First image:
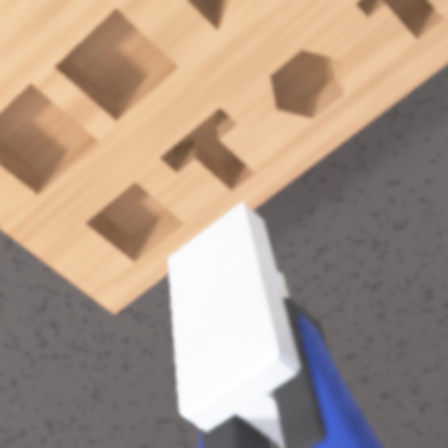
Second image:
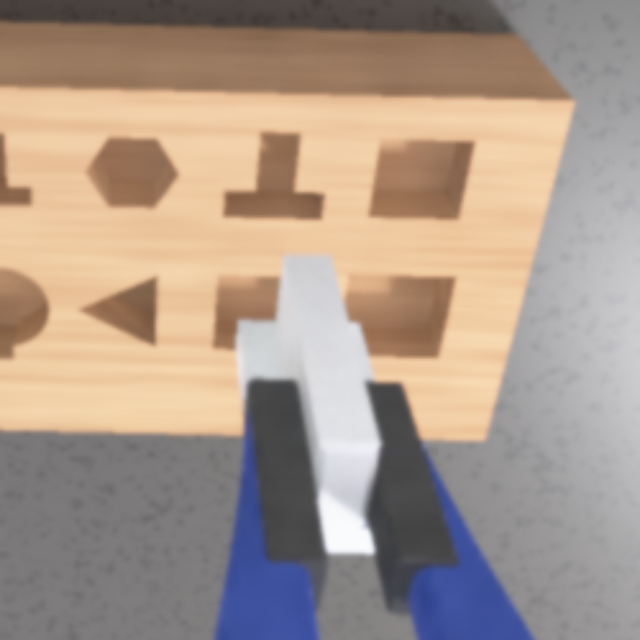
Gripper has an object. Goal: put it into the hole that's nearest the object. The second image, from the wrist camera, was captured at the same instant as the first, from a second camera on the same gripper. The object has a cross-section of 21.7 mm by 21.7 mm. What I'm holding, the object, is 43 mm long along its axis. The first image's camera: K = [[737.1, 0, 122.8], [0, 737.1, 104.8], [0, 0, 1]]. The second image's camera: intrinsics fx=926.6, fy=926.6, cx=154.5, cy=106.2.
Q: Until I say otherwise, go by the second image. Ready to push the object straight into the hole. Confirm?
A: Yes. It's lined up and straight, so slide it straight in.
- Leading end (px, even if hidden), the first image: [237, 255]
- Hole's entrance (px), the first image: [216, 157]
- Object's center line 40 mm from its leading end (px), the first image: [266, 403]
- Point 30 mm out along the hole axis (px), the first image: [229, 225]
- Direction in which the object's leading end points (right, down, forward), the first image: [0.01, -0.47, 0.88]
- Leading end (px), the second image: [300, 300]
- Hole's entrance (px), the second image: [276, 176]
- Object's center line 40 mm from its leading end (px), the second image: [337, 486]
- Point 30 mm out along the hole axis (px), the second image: [293, 261]
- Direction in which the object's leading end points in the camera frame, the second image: [0.01, -0.47, 0.88]
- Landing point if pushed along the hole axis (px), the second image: [275, 176]
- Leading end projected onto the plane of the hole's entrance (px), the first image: [217, 157]
